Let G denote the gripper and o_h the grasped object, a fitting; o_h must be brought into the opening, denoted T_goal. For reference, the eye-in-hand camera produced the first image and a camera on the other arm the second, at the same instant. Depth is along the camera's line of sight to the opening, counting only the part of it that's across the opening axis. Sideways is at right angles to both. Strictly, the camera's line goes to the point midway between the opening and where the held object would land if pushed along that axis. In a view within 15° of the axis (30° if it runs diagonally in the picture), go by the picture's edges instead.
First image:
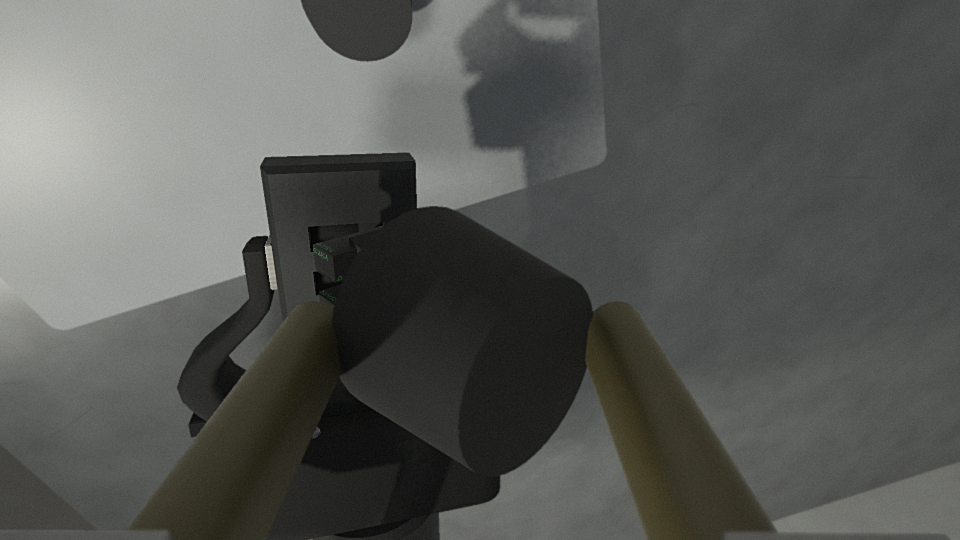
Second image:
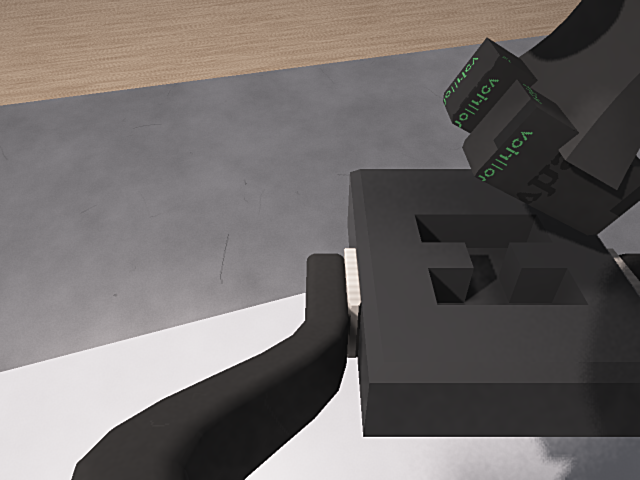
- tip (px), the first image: (351, 269)
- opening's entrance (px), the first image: (349, 258)
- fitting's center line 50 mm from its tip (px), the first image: (465, 338)
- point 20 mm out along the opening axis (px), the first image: (352, 283)
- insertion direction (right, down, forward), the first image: [-0.26, -0.38, 0.89]
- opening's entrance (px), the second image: (492, 254)
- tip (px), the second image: (510, 164)
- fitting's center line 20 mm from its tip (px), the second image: (617, 54)
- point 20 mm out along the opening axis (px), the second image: (522, 154)
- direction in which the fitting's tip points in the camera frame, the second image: [-0.48, 0.65, 0.59]
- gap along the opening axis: 16 mm
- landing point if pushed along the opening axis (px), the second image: (487, 243)
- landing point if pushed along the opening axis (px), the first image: (349, 250)
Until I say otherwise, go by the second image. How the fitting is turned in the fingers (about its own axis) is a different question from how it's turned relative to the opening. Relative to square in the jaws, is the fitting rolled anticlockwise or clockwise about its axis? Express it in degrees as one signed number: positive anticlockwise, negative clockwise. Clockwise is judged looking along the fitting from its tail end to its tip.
-2
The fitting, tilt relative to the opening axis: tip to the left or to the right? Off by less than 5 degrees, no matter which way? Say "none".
left
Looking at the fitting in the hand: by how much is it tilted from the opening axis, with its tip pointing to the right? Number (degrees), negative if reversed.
-27
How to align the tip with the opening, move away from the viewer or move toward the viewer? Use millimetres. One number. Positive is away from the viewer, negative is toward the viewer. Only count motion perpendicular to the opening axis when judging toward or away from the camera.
-3
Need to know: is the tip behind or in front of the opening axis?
behind
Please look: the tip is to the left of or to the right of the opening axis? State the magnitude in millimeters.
left, 1 mm
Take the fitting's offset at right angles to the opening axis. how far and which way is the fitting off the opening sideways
1 mm left
